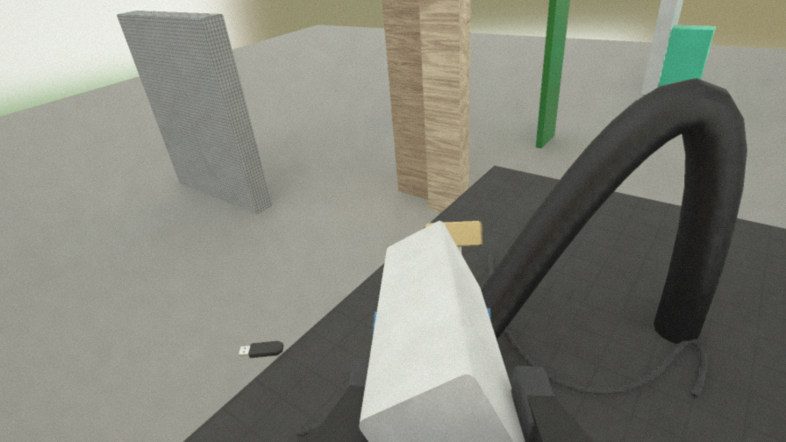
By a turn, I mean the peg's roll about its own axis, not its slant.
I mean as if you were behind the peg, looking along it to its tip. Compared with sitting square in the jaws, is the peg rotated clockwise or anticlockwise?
Anticlockwise

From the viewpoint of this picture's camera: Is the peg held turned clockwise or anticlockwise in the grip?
Anticlockwise

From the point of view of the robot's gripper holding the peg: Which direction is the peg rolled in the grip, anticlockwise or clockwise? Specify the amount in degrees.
31° anticlockwise

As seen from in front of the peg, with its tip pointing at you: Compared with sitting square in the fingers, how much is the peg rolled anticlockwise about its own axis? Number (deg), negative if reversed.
-31
